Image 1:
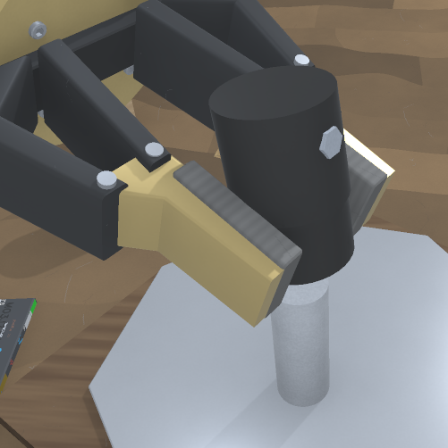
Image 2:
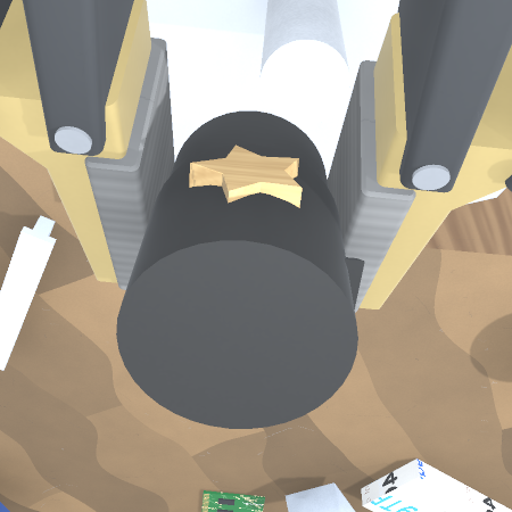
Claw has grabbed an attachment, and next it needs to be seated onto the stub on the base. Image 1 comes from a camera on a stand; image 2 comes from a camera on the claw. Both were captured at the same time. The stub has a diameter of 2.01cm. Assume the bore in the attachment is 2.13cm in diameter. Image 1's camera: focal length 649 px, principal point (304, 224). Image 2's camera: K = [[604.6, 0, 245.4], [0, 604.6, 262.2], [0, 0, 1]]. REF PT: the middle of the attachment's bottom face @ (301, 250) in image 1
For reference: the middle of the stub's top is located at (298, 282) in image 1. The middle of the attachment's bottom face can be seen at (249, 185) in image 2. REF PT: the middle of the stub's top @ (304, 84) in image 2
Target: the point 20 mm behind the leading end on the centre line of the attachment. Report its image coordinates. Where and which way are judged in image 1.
(290, 192)

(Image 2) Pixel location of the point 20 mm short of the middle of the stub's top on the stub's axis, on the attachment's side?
(306, 127)

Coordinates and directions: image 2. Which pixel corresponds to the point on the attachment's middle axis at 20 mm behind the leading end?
(245, 234)

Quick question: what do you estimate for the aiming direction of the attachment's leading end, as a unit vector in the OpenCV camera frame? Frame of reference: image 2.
[0.04, -0.53, 0.85]

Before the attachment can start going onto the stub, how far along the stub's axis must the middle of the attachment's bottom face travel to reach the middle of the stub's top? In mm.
27 mm

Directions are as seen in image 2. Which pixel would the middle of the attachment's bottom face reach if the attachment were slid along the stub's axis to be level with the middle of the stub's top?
(255, 121)

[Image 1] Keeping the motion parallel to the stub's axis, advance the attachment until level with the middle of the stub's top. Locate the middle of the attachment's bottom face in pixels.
(303, 314)

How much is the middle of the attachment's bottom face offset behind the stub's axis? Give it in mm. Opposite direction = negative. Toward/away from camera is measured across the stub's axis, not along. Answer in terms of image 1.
-14

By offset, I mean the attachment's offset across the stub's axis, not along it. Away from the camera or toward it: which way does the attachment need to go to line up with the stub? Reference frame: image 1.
away

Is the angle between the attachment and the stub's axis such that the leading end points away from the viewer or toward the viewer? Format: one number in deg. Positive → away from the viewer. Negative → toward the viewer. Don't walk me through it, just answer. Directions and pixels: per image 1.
-6

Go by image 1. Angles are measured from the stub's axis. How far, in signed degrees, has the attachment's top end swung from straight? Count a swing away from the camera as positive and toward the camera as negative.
+6°

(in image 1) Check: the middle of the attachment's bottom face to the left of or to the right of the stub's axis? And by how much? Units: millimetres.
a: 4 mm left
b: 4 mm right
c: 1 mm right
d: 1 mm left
c

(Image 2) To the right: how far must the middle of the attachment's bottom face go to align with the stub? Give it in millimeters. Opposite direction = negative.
11

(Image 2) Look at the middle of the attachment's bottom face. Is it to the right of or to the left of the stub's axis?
Left
